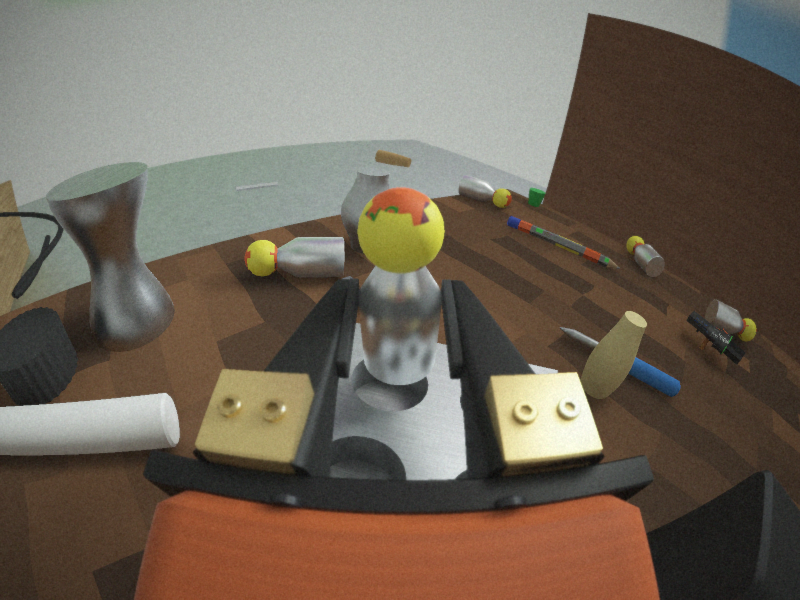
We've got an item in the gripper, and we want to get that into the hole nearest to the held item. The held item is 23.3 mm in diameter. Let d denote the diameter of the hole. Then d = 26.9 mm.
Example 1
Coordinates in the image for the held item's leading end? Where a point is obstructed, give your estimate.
(399, 357)
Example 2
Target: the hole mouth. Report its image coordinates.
(390, 380)
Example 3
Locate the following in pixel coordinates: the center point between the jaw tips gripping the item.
(400, 286)
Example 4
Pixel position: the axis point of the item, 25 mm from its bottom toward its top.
(400, 299)
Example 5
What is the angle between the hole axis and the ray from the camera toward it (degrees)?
43
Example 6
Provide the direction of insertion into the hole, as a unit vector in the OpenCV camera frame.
[-0.14, 0.81, 0.57]
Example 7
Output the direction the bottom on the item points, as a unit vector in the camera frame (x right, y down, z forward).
[-0.01, 0.76, 0.66]
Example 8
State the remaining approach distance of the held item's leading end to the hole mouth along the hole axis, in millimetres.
11.5 mm
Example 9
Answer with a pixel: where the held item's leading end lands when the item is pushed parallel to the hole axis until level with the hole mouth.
(395, 380)
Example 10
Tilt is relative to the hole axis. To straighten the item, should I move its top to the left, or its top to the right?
Top to the right
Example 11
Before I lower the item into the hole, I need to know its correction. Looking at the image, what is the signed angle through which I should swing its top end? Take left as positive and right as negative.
-7°
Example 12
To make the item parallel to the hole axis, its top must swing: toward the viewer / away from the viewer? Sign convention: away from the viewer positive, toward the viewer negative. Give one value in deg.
7
